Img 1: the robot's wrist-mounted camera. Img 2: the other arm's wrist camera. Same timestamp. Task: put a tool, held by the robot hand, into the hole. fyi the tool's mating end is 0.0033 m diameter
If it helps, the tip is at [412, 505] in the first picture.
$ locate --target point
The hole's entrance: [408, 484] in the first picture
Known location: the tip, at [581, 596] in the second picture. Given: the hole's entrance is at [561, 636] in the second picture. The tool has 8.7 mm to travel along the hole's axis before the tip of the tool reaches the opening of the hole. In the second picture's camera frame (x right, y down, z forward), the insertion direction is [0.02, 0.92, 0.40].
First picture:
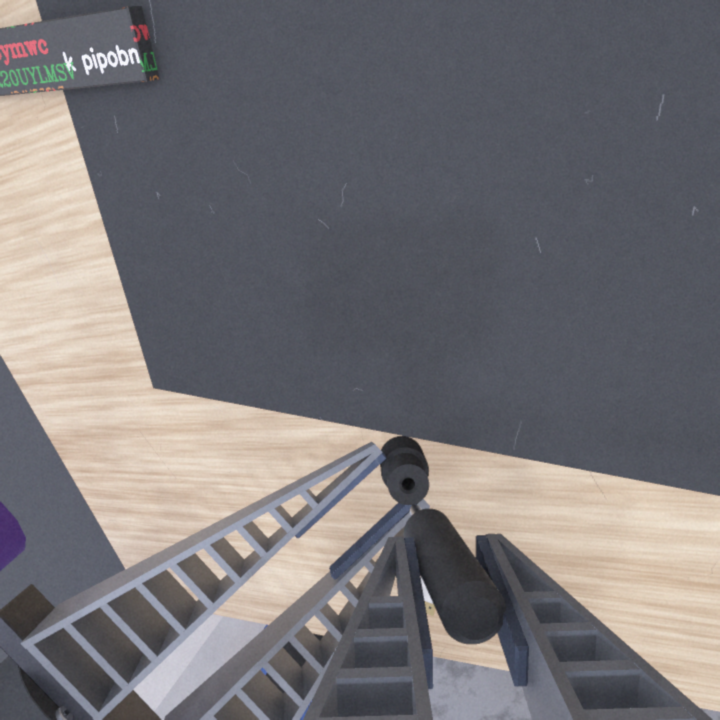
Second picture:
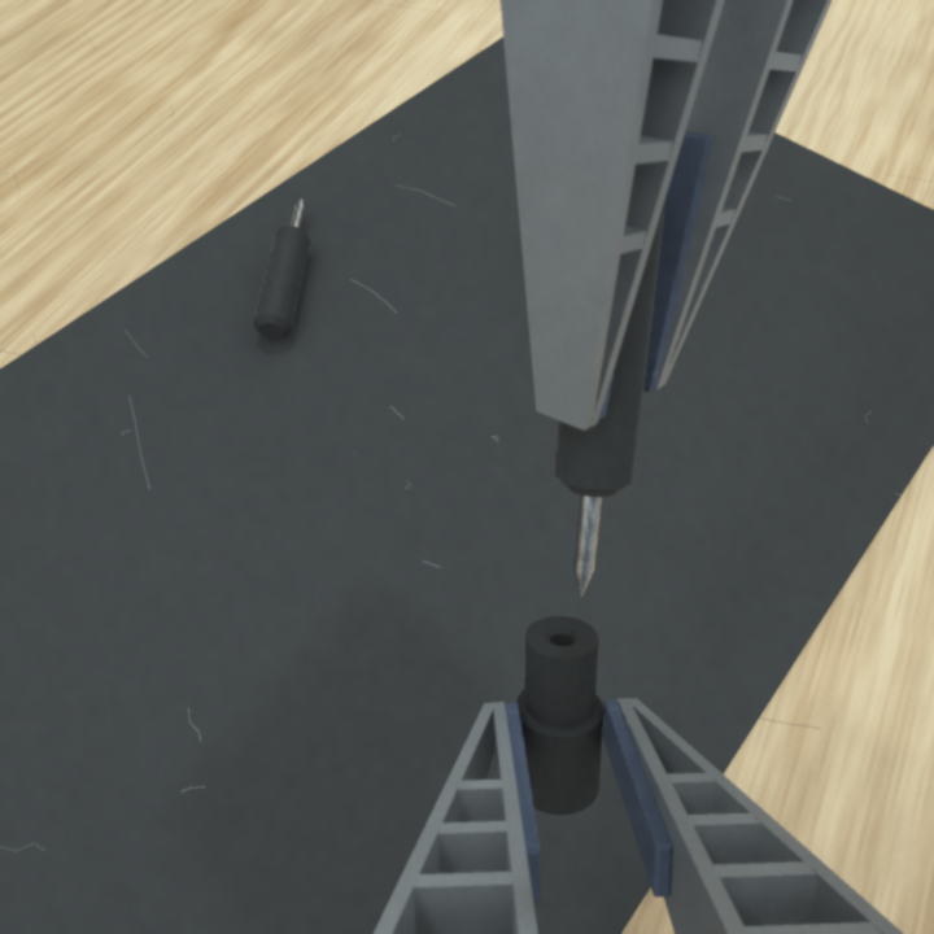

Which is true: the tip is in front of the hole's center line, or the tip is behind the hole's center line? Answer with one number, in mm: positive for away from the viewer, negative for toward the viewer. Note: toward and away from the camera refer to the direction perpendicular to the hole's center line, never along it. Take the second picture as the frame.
-1

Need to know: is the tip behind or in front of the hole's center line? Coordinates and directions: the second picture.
in front

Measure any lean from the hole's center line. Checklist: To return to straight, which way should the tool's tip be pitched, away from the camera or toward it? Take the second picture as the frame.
The tip should be pitched 5° away from the camera.

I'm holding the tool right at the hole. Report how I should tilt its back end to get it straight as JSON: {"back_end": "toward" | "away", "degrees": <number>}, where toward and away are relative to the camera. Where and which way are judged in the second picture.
{"back_end": "toward", "degrees": 5}

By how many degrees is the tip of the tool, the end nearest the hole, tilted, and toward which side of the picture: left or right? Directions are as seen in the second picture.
3° to the left

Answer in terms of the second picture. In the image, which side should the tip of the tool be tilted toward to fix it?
Right

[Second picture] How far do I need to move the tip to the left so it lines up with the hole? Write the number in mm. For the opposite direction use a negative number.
3

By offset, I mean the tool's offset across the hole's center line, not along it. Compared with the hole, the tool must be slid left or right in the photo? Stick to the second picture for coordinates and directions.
Left
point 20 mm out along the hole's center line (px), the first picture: [414, 507]
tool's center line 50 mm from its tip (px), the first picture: [459, 588]
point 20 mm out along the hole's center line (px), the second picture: [565, 528]
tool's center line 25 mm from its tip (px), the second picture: [596, 445]
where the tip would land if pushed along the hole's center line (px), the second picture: [579, 642]
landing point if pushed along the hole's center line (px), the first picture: [410, 495]

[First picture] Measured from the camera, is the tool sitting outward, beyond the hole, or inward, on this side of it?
Outward

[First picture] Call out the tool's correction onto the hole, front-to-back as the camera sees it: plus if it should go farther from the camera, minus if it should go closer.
-3 mm

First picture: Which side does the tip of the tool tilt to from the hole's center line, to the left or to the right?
left
